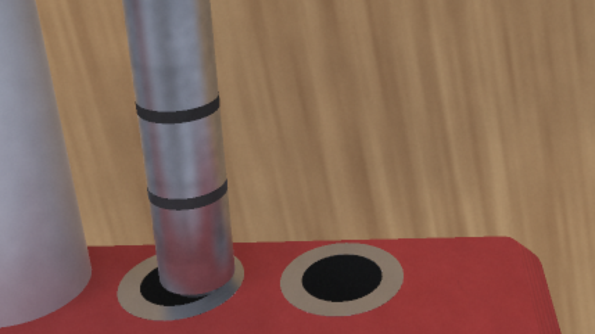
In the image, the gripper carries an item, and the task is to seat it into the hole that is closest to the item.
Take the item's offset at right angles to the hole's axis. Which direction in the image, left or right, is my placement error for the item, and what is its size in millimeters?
Right, 1.4 mm
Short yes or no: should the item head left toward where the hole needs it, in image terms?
Yes
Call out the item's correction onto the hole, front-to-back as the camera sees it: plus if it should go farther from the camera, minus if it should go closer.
+0.9 mm
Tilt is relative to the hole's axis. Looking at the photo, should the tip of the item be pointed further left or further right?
It should be pointed further right.
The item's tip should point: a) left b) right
b
